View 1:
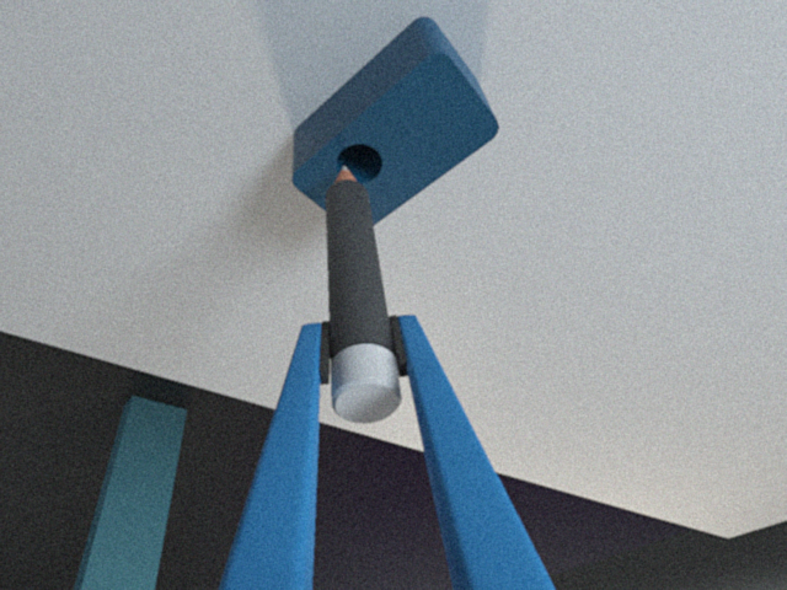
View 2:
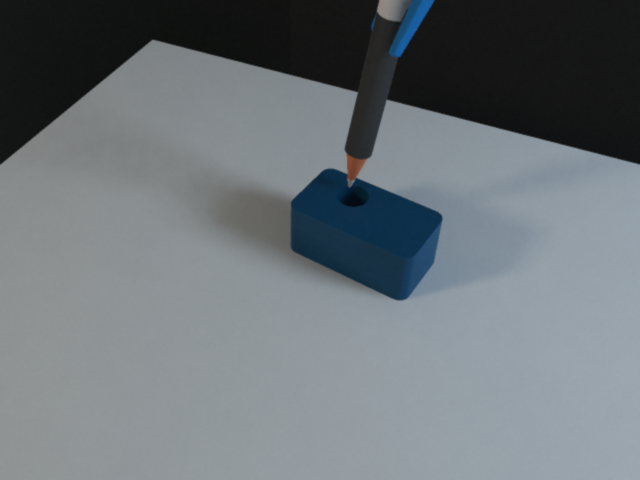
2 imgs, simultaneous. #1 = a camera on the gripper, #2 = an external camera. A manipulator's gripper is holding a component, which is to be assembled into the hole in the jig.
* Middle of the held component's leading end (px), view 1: [344, 168]
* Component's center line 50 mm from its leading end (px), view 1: [349, 226]
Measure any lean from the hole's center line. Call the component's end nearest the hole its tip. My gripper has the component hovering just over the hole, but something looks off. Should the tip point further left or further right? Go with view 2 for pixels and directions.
Further right.
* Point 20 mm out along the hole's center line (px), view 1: [362, 190]
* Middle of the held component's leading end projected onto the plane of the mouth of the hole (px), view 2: [349, 189]
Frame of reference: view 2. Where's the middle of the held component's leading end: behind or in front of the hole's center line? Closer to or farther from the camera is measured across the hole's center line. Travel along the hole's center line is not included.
Behind
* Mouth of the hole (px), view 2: [352, 196]
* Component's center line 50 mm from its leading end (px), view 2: [365, 122]
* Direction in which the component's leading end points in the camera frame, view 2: [-0.17, 0.73, 0.66]
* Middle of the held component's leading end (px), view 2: [349, 186]
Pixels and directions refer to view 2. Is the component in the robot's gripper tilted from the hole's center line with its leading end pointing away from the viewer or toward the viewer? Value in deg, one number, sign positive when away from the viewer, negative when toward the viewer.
-3
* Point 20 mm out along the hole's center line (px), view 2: [354, 171]
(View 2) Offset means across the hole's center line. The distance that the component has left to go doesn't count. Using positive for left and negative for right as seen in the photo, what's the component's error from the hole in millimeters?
+2.6 mm
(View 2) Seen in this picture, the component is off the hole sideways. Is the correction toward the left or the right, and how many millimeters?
Toward the right, 2.6 mm
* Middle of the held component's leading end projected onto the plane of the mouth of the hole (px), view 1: [343, 165]
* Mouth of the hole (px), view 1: [359, 164]
